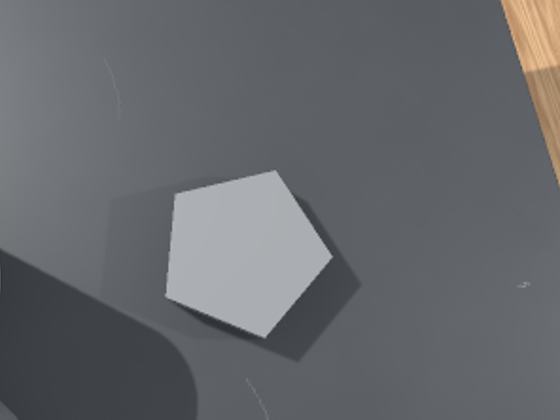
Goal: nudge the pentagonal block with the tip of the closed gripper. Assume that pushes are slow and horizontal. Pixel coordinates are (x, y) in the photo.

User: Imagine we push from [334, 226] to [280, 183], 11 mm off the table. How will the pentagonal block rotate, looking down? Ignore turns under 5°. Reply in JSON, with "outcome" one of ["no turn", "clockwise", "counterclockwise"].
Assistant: {"outcome": "counterclockwise"}
